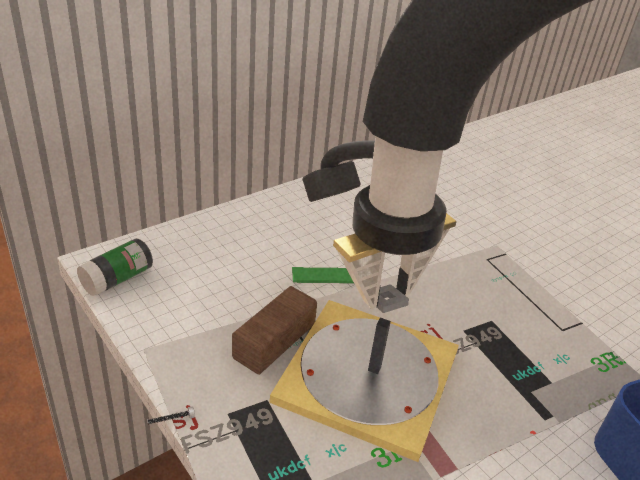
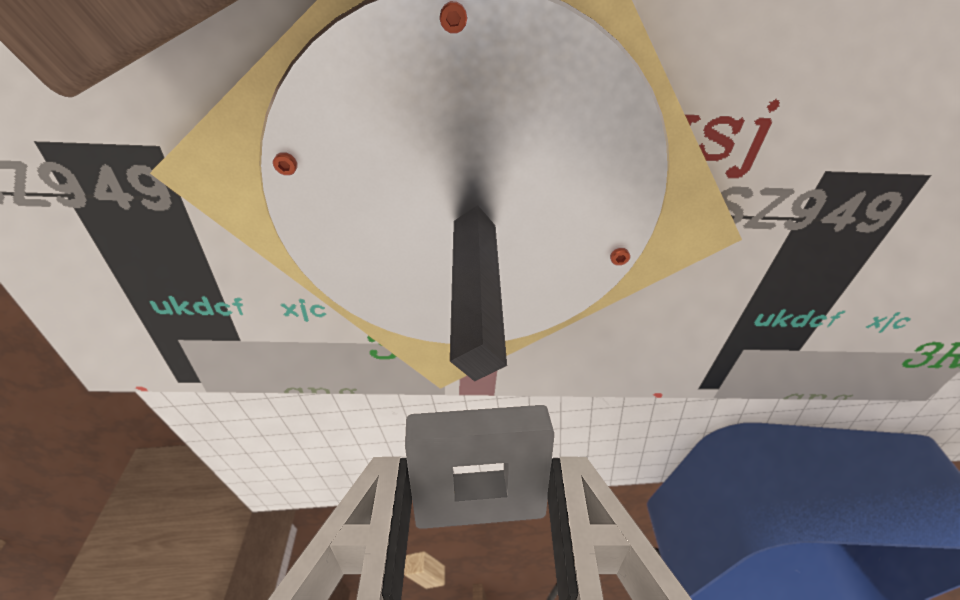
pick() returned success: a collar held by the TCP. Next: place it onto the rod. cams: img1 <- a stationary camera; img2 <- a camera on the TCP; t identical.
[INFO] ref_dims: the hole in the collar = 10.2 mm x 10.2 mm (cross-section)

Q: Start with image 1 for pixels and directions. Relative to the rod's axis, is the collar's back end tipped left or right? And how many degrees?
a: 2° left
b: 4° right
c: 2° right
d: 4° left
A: d

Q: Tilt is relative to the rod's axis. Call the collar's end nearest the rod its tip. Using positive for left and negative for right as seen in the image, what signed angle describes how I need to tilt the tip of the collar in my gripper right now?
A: 4°

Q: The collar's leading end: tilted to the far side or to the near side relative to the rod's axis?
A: Near side

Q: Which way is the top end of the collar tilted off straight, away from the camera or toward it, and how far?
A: Away from the camera, 10 degrees
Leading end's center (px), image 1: (386, 301)
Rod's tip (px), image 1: (383, 322)
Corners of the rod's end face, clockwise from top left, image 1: (380, 317), (390, 321), (387, 328), (376, 324)
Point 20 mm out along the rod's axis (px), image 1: (387, 305)
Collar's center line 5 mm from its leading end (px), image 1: (387, 296)
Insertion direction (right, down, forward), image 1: [-0.08, 0.79, 0.61]
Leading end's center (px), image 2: (478, 455)
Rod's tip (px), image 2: (478, 363)
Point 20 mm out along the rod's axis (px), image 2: (480, 439)
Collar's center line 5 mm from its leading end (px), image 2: (480, 476)
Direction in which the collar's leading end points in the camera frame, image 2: [-0.09, -0.54, 0.83]
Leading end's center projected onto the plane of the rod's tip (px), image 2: (476, 361)
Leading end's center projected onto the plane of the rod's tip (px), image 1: (382, 322)

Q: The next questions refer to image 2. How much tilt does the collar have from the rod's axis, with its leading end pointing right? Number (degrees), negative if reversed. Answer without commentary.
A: -4

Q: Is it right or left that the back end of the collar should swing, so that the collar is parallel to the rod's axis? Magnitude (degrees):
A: 4° left

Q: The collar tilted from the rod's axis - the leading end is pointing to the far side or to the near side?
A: Far side
